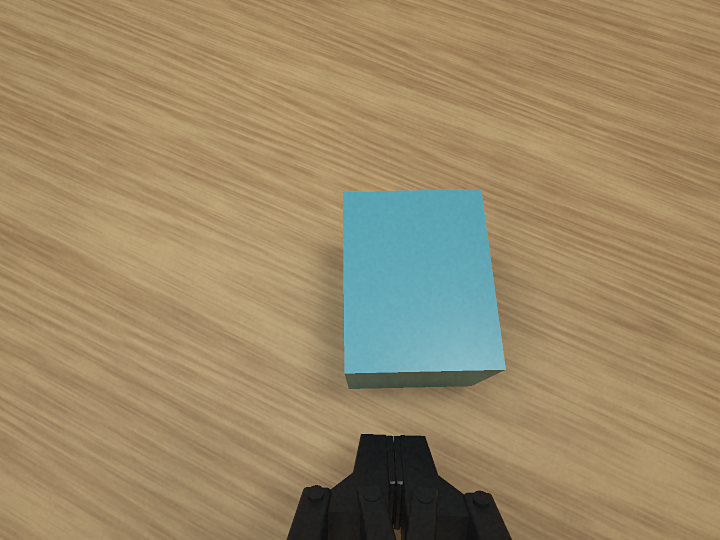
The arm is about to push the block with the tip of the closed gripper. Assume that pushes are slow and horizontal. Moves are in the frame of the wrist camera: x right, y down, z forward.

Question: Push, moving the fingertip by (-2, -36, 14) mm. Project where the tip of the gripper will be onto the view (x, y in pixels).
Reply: (382, 341)

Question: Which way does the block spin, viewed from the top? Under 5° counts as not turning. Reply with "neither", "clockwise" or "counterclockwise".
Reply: clockwise
